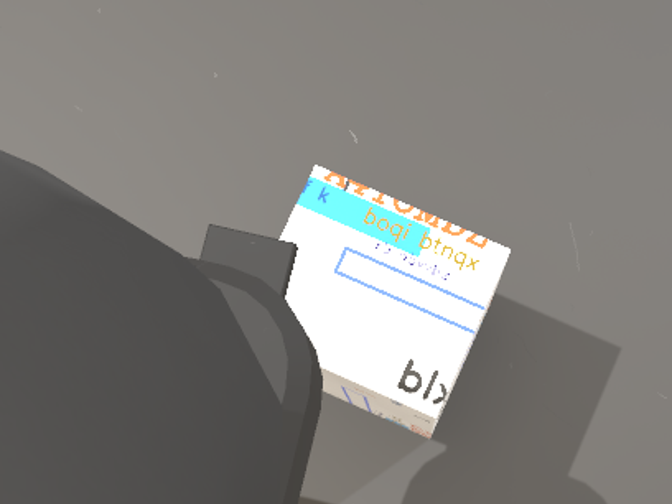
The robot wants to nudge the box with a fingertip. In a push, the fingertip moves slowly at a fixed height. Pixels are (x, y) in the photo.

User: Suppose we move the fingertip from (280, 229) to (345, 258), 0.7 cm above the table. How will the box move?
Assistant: It slides, and turns clockwise by about 10° (seen from above).
